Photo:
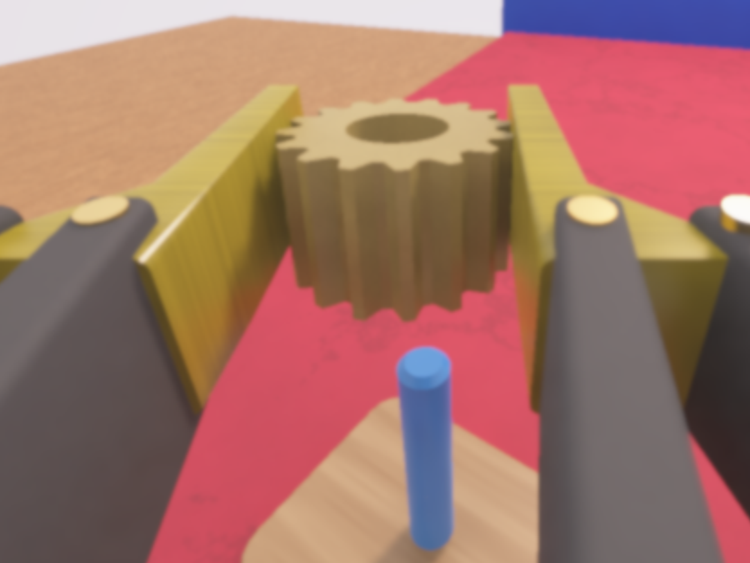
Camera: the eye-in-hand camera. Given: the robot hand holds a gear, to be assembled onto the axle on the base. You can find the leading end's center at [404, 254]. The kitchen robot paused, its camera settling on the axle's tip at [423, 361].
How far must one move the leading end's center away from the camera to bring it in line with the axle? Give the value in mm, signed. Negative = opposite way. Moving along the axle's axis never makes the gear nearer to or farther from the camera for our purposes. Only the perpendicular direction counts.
16.9

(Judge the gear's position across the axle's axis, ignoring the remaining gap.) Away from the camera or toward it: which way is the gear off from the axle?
toward

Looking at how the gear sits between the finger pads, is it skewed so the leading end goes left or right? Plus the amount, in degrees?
0 degrees

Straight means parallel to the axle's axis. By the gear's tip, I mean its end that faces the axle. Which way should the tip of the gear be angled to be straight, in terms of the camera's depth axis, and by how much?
Away from the camera, 4°

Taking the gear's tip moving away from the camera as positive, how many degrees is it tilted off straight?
-4°
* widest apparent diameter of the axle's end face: 38 px
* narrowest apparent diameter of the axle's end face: 29 px
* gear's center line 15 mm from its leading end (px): [400, 177]
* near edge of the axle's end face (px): [424, 376]
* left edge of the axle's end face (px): [404, 363]
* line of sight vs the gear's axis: 59 degrees
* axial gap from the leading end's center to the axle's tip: 44.3 mm
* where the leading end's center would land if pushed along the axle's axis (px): [415, 423]
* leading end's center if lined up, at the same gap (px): [415, 206]
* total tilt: 4 degrees
